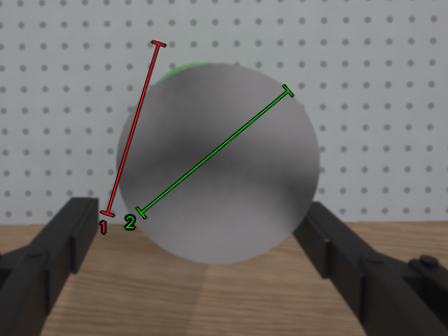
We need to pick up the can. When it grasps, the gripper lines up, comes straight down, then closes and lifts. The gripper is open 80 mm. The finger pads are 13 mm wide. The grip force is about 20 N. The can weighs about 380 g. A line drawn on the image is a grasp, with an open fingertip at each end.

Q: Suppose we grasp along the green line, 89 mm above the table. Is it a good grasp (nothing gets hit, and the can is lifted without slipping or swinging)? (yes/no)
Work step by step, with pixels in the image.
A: Open fingertips: [141, 212] and [288, 90]
Way in: clear.
The fingers overlap it by 21 mm from their tips.
Width at the pads: 73 mm
Once gripped, the pads press on it head-on.
Weight: about 380 g
Center of mass: [206, 136], 1 mm horizontally from the middle of where it's gripped
The pads can hold that.
Answer: yes
